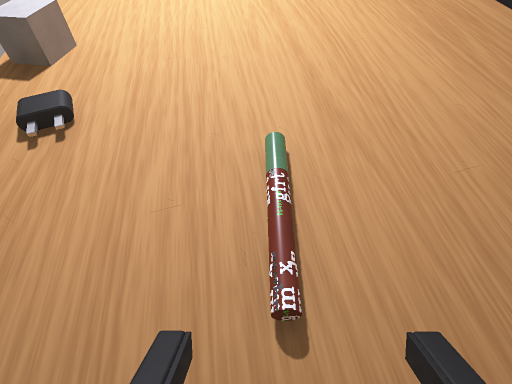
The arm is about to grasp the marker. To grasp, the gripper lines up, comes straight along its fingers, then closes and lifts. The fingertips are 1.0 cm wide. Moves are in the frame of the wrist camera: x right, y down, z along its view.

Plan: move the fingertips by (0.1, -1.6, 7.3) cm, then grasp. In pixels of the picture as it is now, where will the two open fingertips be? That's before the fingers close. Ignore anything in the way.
(218, 258) and (349, 257)

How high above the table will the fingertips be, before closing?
1.0 cm

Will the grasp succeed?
Yes.

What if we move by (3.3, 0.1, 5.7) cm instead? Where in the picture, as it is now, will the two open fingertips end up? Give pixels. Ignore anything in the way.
(274, 296) and (418, 296)
